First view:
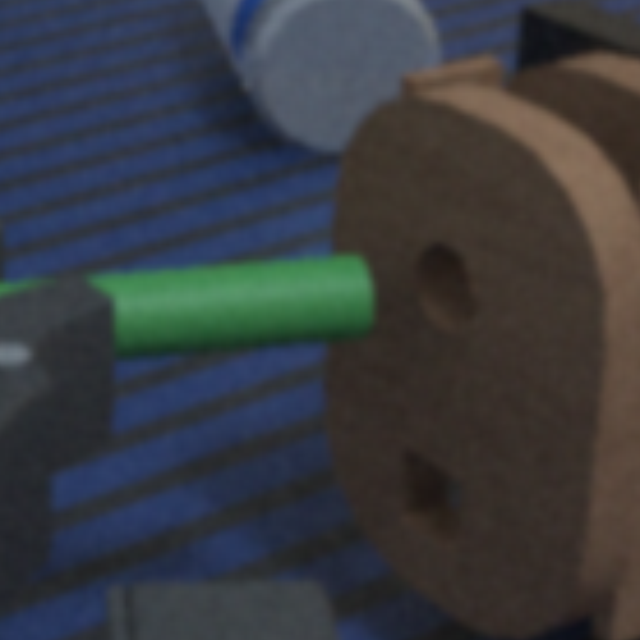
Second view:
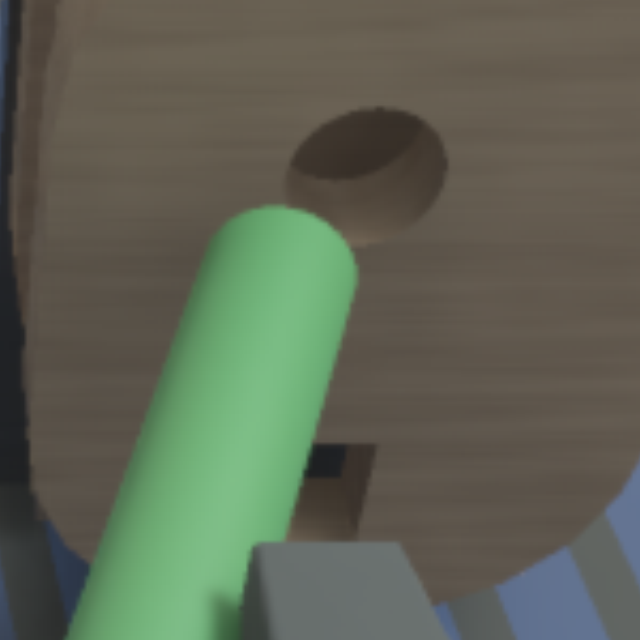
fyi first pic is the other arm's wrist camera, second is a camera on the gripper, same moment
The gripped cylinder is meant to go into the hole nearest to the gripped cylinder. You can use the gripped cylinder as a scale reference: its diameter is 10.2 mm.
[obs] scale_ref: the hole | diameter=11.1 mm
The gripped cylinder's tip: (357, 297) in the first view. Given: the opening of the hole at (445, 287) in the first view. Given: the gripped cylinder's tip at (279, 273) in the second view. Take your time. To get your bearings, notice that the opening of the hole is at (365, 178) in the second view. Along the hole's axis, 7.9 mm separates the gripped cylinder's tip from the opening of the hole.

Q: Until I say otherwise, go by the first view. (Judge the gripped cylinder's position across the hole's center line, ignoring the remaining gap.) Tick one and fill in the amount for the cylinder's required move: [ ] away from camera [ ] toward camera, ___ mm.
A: Toward camera, 6.7 mm
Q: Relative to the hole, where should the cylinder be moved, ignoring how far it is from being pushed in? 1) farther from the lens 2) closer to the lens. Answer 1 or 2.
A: 2
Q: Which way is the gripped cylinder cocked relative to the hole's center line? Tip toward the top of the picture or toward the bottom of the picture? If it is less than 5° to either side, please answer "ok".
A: Down
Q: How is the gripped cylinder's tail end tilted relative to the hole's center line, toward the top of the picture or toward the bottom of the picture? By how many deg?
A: Up, 10°
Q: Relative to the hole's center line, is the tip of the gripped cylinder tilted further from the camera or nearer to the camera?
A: Nearer
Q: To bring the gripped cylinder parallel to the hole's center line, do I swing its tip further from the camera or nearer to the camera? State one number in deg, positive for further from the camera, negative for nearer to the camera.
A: 15
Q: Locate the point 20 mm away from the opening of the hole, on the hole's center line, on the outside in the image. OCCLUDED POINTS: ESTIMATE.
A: (310, 324)
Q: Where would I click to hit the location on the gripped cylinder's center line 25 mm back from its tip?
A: (155, 314)
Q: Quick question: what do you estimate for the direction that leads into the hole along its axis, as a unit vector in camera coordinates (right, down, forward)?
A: [0.87, -0.18, 0.45]
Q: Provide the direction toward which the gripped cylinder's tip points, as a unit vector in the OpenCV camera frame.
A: [0.98, -0.07, 0.19]
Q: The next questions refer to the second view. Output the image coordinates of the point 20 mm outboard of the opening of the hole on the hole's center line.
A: (413, 364)
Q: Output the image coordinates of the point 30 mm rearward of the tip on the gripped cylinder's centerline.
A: (184, 567)
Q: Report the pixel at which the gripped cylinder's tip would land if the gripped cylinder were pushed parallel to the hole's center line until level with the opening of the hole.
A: (264, 204)
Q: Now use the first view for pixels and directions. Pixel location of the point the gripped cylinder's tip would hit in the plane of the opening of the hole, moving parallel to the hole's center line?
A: (408, 283)
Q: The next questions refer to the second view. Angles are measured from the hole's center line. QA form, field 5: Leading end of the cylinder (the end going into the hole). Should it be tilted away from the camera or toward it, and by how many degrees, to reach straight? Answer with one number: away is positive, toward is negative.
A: -7°
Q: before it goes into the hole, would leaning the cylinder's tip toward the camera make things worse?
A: no
